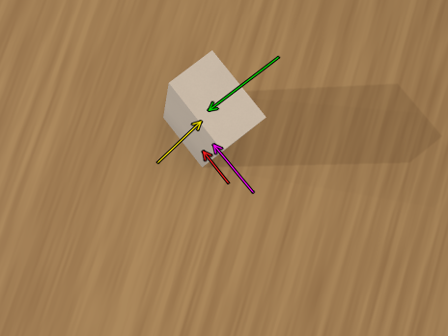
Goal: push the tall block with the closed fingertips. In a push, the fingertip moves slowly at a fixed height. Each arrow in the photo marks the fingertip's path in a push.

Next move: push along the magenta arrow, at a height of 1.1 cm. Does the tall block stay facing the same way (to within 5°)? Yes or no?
Yes
